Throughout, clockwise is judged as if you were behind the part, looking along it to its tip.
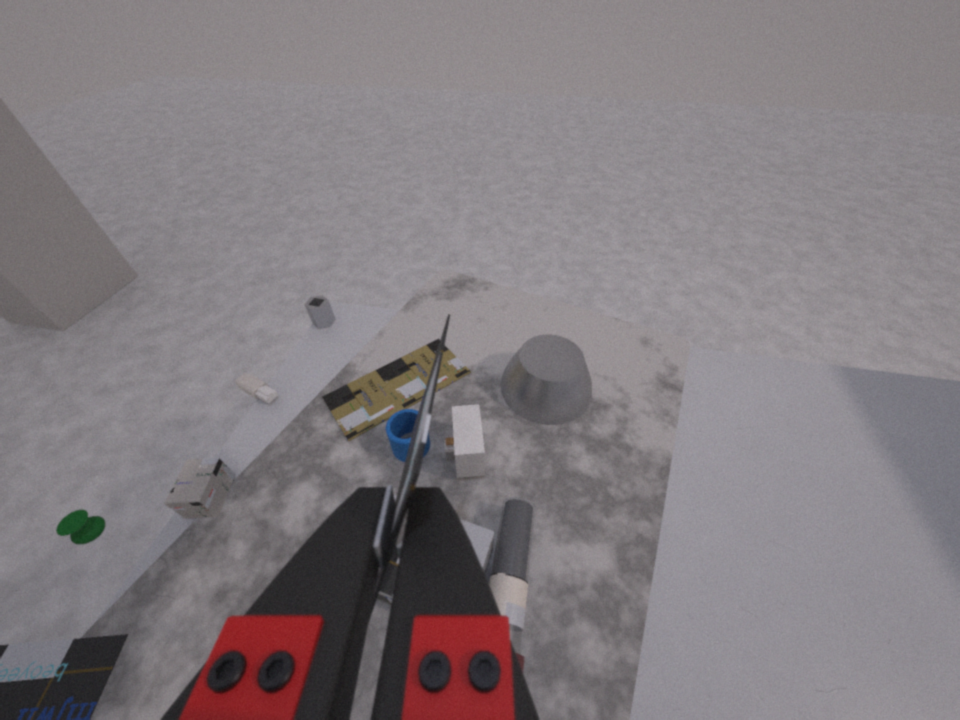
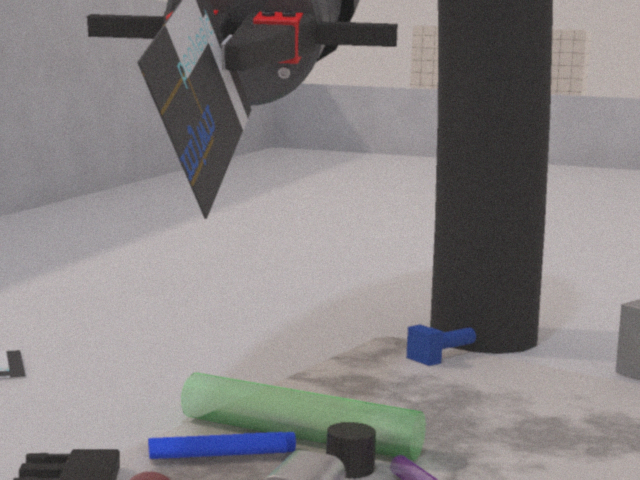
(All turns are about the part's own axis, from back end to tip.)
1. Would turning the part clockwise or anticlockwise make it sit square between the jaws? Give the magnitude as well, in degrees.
Anticlockwise, 18°
